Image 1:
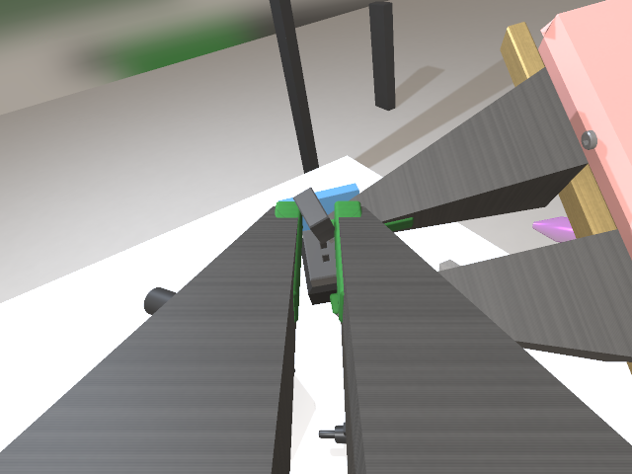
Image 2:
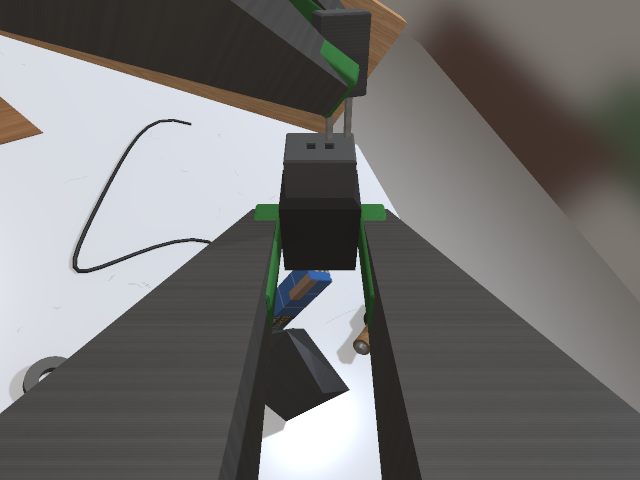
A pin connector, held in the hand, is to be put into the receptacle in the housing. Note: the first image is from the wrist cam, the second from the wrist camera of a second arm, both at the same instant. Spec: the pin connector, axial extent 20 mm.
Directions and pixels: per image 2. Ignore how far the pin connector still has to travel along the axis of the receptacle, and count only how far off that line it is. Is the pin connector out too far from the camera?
No
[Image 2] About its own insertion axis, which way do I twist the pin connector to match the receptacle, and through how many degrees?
Clockwise, through 18 degrees.
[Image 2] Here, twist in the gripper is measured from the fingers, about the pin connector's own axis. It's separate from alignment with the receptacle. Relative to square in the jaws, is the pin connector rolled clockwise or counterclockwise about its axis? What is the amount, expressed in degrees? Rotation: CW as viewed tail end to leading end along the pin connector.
28° counterclockwise
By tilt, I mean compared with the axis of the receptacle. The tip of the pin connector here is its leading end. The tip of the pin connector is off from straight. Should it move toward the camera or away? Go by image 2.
away
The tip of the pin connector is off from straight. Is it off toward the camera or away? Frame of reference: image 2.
toward
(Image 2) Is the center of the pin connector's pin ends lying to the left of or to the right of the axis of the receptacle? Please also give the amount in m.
0.0033 m right
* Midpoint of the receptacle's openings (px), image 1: (325, 251)
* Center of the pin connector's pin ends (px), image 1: (328, 235)
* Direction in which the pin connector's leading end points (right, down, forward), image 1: [0.22, 0.28, 0.93]
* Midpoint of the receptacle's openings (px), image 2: (319, 145)
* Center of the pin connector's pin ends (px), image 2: (338, 137)
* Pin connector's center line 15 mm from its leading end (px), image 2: (340, 48)
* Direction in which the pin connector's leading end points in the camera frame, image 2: [0.00, 0.80, 0.60]
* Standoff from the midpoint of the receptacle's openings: 0.0027 m
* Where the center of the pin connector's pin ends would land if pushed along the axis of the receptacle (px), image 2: (337, 150)
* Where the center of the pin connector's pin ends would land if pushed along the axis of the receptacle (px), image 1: (328, 238)
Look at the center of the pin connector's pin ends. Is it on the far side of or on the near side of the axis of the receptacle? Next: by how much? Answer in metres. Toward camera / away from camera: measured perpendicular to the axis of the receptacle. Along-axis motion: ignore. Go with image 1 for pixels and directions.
0.0034 m to the far side
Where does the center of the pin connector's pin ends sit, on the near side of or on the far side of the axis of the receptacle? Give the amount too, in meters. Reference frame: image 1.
0.0034 m to the far side
